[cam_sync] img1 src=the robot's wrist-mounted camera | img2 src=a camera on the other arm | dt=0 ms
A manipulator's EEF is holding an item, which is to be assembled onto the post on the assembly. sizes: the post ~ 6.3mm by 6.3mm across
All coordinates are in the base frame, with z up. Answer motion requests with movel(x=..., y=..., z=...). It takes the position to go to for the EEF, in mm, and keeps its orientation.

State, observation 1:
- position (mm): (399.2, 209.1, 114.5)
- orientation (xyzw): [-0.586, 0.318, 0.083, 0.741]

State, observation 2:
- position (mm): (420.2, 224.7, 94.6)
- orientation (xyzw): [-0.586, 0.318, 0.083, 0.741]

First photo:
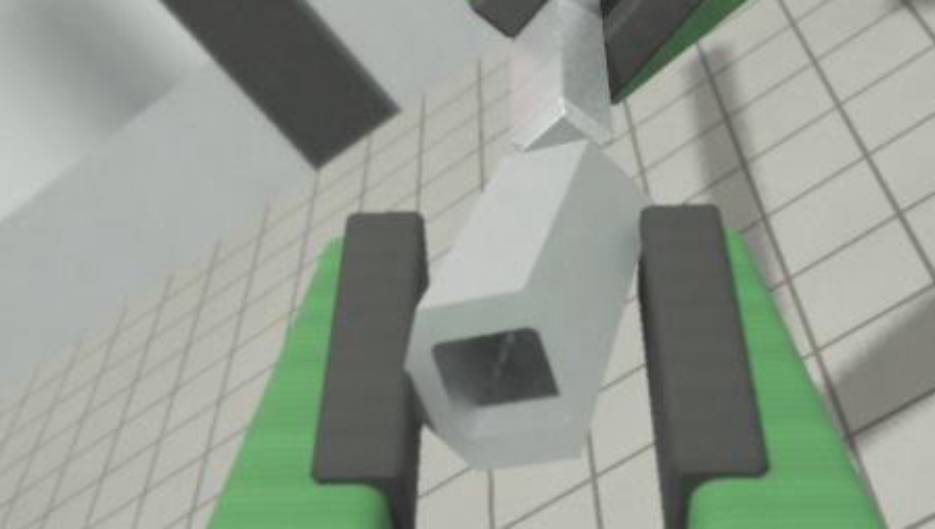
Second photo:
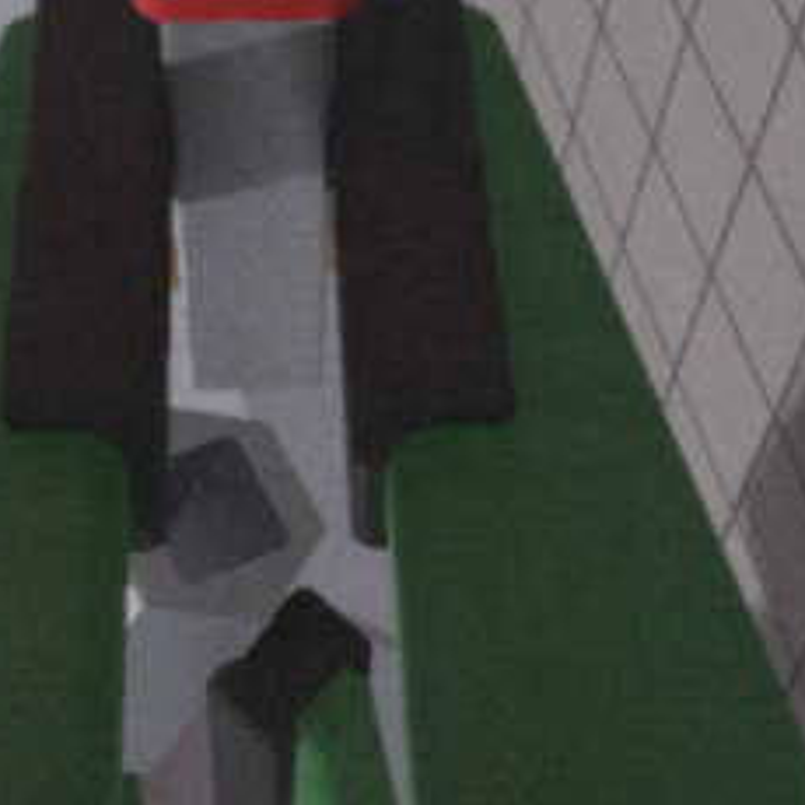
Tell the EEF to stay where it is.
movel(x=420.2, y=224.7, z=94.6)

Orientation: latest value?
[-0.586, 0.318, 0.083, 0.741]
